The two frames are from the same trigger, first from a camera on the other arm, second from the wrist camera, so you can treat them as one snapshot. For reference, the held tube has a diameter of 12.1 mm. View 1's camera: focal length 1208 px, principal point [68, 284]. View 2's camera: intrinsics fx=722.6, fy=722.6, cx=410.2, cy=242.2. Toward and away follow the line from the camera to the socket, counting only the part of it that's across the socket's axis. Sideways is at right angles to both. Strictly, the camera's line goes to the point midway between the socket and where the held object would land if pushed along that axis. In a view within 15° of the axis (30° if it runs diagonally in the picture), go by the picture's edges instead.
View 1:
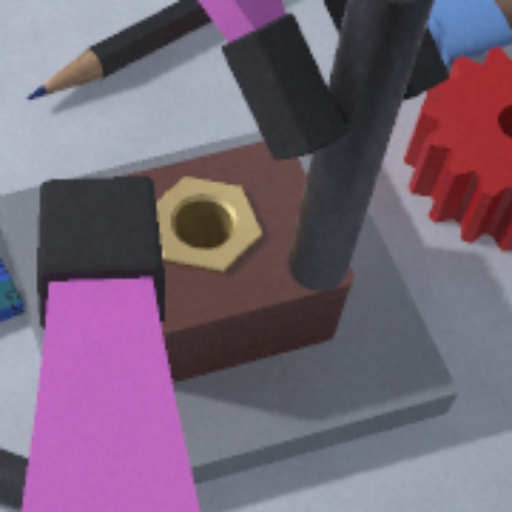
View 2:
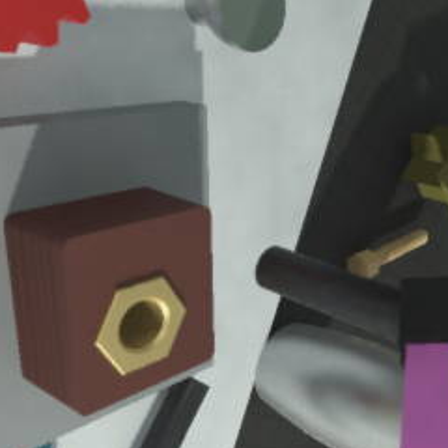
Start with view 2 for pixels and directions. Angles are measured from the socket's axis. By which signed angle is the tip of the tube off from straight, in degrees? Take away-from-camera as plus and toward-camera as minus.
-3°
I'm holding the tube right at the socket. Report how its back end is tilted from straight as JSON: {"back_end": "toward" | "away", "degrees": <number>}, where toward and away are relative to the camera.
{"back_end": "away", "degrees": 3}
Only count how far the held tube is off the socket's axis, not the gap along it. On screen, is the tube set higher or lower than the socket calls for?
higher
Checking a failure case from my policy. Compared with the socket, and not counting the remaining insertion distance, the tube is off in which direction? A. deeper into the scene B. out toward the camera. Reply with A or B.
A
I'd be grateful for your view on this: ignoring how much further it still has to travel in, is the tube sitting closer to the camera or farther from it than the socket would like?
farther
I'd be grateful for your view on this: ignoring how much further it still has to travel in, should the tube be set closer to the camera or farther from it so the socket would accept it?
closer
